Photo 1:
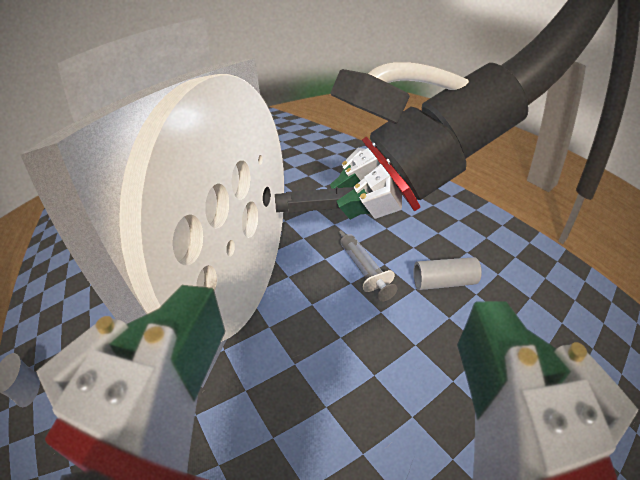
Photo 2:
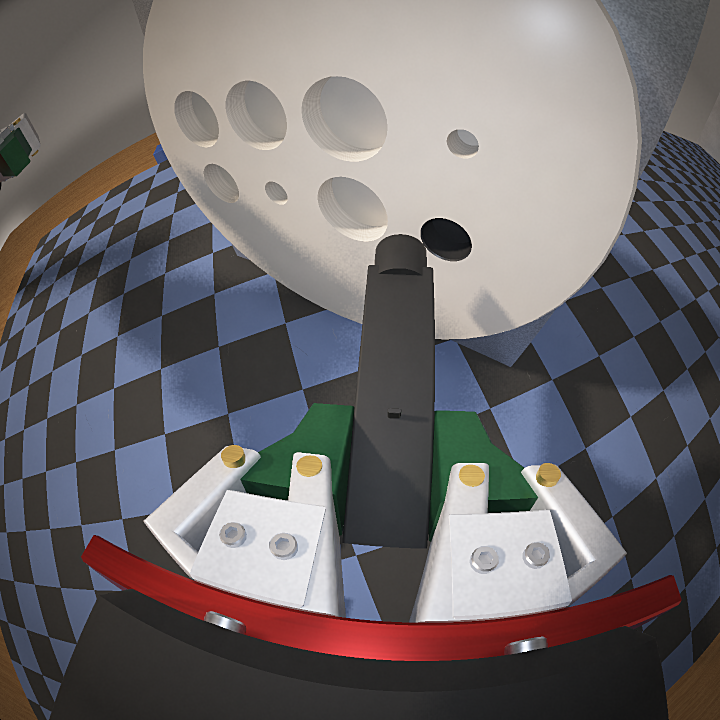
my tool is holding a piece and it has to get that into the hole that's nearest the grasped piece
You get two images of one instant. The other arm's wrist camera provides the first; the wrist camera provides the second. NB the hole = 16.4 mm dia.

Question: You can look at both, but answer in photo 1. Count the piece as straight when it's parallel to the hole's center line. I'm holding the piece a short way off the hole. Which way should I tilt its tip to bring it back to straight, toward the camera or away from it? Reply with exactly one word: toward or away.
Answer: away

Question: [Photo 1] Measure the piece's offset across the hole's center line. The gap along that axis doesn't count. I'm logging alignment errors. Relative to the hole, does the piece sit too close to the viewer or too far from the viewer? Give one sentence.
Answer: It sits too close to the viewer.

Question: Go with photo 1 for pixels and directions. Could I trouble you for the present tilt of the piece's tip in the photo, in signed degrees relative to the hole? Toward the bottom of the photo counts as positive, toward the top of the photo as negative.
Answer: +9°

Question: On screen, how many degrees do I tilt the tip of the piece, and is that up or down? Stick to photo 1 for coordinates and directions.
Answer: 9°, up

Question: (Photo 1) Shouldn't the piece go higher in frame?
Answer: Yes

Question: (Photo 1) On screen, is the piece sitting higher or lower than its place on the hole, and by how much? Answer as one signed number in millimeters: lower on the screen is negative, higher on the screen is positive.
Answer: -5.0 mm
